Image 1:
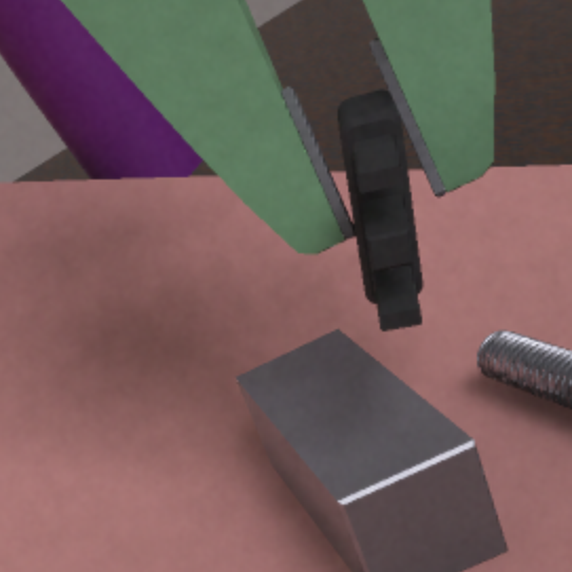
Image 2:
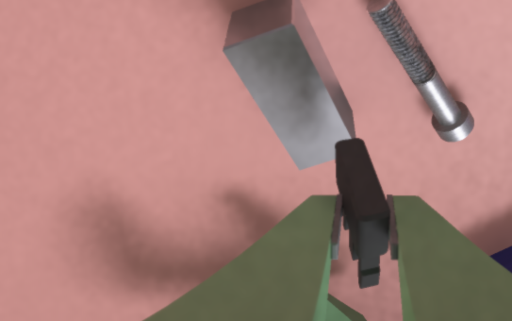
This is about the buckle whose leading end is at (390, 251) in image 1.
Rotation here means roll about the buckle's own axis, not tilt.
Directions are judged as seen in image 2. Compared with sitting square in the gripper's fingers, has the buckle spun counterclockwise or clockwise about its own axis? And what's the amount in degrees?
counterclockwise, 15°
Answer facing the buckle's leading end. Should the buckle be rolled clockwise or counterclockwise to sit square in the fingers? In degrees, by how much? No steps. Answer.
counterclockwise, 15°
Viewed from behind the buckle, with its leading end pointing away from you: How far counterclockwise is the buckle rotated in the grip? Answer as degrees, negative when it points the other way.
+15
